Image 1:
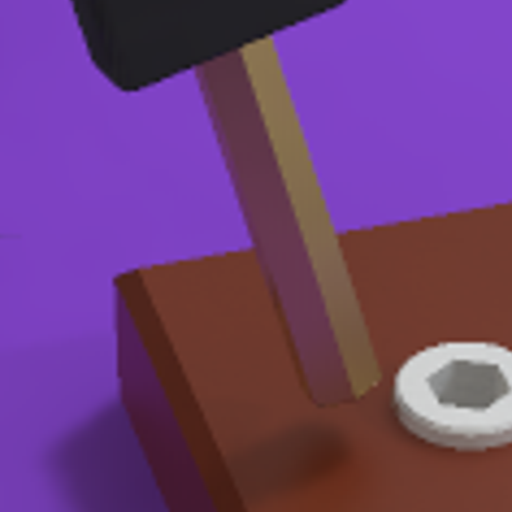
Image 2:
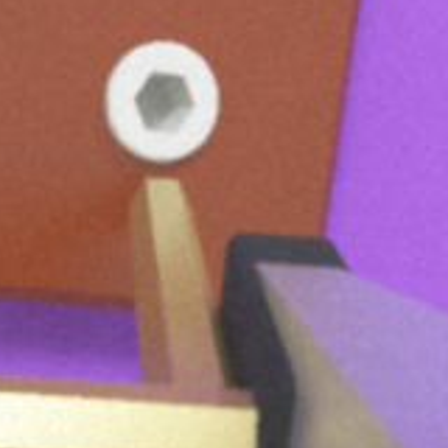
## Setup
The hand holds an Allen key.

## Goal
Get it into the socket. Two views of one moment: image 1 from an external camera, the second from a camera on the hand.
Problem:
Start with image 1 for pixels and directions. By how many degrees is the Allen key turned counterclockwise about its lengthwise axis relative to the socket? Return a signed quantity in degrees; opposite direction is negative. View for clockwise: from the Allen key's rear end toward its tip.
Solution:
4.4

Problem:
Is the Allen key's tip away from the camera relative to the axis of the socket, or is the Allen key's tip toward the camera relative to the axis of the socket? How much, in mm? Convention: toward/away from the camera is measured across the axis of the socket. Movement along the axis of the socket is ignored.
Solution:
3.8 mm toward

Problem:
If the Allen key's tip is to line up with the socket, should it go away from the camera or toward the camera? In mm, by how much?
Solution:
3.8 mm away

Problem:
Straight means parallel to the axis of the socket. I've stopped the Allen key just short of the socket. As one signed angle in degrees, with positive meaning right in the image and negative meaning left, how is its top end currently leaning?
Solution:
-16.7°

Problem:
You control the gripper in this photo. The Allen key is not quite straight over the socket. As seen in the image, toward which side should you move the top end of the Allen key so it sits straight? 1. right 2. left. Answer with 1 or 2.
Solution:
1

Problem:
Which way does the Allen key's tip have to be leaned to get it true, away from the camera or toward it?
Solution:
Away

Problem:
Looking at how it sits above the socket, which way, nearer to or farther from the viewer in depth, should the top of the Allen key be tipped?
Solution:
Toward the viewer
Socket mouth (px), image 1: (469,384)
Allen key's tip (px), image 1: (343,388)
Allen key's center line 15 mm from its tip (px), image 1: (291,231)
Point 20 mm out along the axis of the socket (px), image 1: (475,187)
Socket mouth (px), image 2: (164,102)
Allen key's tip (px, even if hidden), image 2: (159,205)
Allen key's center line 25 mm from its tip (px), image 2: (170,273)
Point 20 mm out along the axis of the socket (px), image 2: (227,98)
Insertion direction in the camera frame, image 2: [-0.25, -0.23, 0.94]
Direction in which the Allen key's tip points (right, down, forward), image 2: [0.01, -0.43, 0.90]
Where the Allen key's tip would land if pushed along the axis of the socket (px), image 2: (153,204)
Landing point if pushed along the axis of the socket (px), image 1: (343,409)

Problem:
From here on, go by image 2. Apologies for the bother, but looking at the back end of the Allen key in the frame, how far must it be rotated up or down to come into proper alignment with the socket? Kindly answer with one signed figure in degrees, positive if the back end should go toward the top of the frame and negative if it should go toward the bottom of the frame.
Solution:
+12.2°

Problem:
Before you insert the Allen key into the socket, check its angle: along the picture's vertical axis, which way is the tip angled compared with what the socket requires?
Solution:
Up
